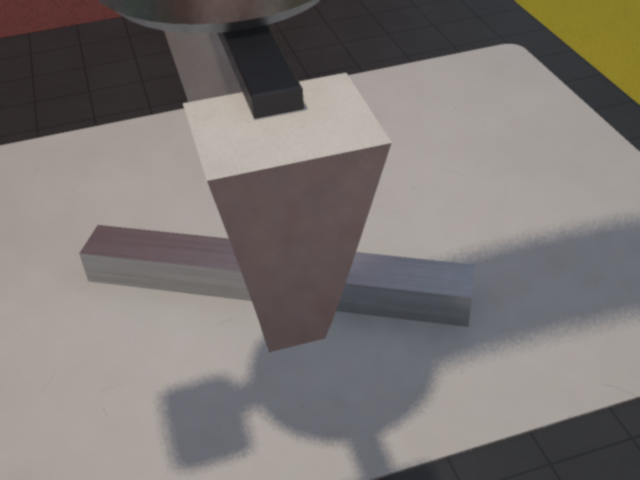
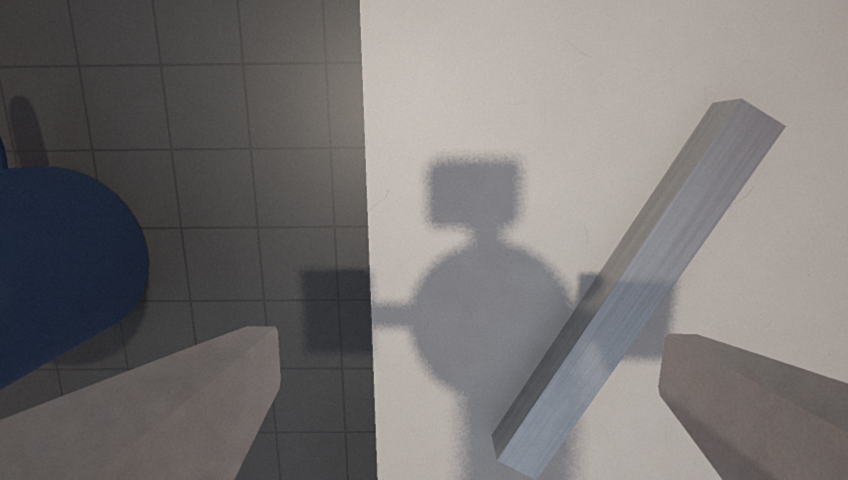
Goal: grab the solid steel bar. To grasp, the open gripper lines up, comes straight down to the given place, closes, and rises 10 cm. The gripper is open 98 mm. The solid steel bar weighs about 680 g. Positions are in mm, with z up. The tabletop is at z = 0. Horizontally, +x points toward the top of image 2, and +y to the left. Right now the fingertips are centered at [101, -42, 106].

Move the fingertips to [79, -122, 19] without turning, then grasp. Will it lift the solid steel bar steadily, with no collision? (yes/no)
no

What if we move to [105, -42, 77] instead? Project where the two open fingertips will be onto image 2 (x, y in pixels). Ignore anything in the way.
[308, 300] and [616, 305]

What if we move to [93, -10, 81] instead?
[206, 340] and [515, 346]

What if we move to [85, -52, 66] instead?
[349, 342] and [627, 346]

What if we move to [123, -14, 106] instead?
[159, 272] and [556, 279]

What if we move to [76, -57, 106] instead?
[342, 440] and [708, 447]

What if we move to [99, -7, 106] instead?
[144, 360] and [523, 367]

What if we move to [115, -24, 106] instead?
[202, 301] and [594, 307]
